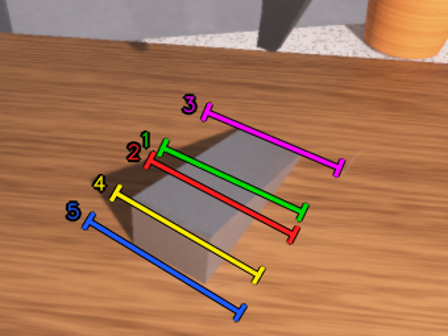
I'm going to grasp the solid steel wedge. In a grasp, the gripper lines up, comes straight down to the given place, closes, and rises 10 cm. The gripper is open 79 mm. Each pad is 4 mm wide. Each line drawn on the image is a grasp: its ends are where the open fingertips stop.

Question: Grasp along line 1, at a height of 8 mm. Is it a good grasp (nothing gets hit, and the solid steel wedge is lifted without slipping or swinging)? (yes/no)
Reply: yes
